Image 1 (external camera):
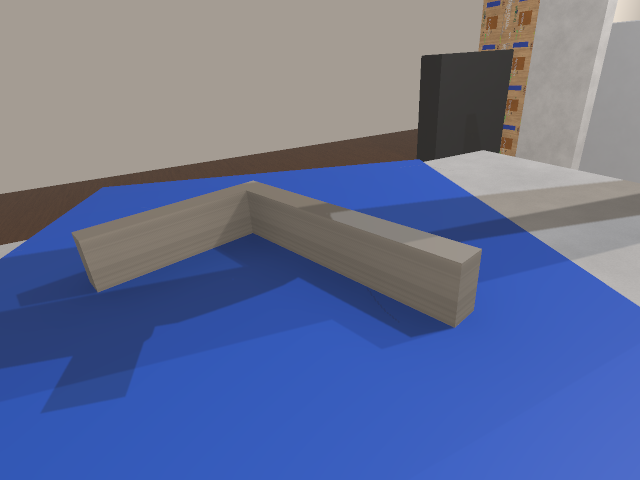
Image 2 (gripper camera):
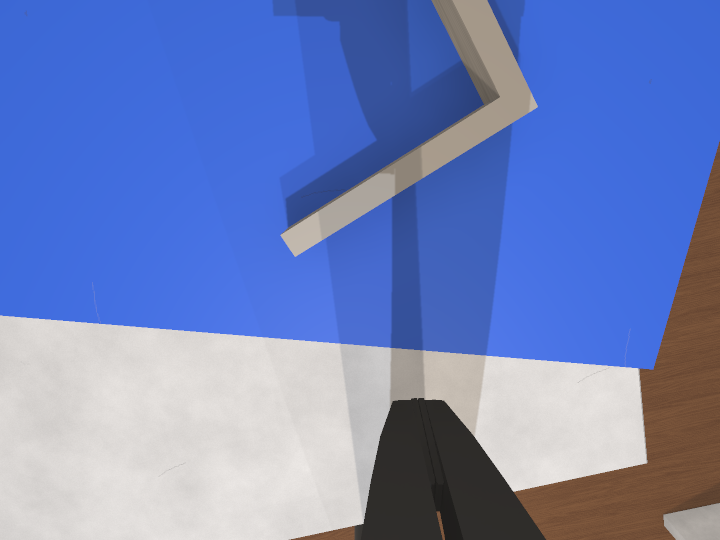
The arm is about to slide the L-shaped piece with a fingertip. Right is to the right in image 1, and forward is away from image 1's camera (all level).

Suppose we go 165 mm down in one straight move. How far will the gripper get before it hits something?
About 145 mm
